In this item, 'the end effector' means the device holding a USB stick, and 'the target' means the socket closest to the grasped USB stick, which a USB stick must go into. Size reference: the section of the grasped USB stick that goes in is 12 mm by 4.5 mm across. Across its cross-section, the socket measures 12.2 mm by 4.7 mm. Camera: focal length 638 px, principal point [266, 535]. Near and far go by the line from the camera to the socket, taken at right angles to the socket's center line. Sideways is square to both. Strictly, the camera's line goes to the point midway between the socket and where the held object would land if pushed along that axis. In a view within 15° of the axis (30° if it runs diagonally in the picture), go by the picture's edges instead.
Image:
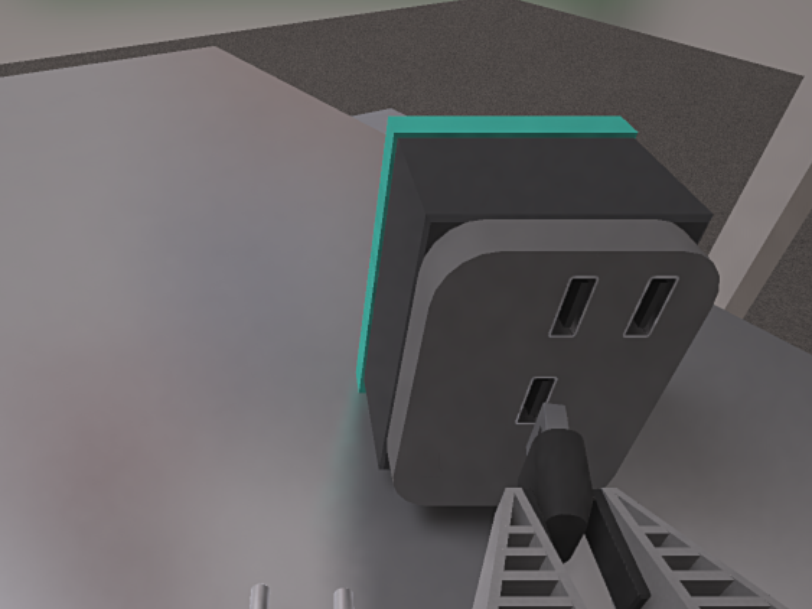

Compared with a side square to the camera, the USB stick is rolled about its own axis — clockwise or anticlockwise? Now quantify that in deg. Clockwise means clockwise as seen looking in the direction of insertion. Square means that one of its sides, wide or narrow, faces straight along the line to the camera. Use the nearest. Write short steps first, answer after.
Across its tip, its midline runs from [534, 425] to [556, 428]
Square to the camera, that would run from [533, 428] to [556, 425]
So it's rolled about 22° clockwise
Final answer: 22 degrees clockwise
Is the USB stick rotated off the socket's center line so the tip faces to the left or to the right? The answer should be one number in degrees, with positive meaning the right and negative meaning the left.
9
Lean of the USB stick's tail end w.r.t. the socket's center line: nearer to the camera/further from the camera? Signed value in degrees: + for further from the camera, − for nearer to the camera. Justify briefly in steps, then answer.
Tip at [545, 426]
30 mm back along its center line: [556, 526]
If it were straight, that would be at [591, 534]
The difference has a component of 15.9 px nearer to the camera
At about 3.3 px/mm, that's 15.9 / 3.3 = 4.8 mm
Its tail end leans asin(4.8 / 30) = 9° that way, so its tip points further from the camera
Final answer: -9
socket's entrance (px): [535, 401]
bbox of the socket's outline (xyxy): [516, 378, 555, 422]
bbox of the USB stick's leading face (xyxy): [525, 401, 565, 450]
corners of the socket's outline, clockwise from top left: [533, 378], [555, 378], [537, 422], [516, 422]
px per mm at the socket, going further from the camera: 3.3
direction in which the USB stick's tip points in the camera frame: [0.22, -0.71, 0.66]
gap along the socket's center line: 9.4 mm
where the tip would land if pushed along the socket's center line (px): [533, 399]
